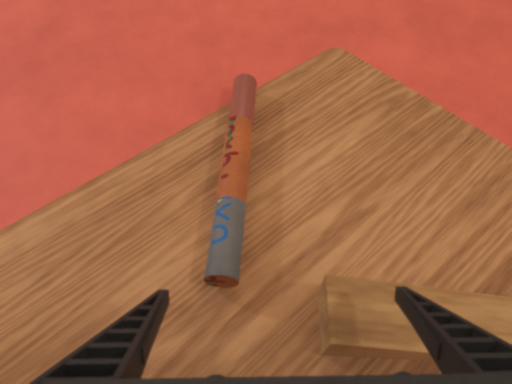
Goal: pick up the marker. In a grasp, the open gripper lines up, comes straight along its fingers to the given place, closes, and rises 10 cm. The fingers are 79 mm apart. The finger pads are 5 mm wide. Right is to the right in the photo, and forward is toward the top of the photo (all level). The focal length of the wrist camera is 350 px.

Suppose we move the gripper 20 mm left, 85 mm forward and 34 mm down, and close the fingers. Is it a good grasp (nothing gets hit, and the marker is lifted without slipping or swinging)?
Yes.

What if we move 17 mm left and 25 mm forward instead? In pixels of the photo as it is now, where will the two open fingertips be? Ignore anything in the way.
[134, 233] and [337, 231]

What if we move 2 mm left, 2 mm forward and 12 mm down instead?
[171, 300] and [377, 297]

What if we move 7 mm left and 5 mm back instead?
[145, 310] and [376, 307]

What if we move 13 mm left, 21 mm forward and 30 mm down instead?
[161, 272] and [335, 270]
